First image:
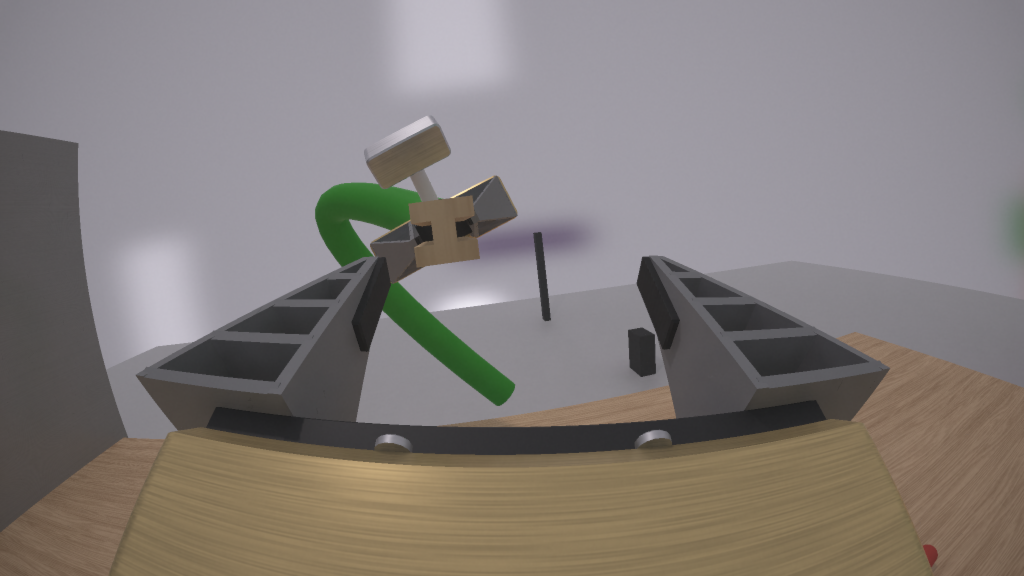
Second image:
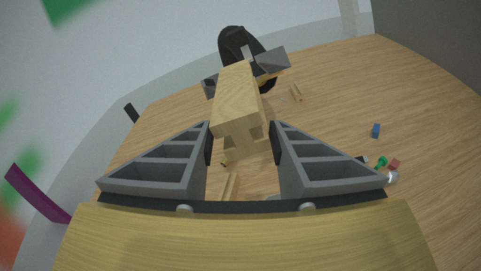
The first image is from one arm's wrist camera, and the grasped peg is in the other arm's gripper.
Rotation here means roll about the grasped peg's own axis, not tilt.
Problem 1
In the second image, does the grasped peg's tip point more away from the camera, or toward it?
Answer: away
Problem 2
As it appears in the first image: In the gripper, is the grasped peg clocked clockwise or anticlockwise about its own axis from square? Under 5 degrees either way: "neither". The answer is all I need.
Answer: clockwise
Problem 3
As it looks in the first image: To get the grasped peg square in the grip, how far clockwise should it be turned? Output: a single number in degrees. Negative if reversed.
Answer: -21
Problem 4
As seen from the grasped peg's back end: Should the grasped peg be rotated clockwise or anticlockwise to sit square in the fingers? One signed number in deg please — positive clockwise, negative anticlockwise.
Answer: 21
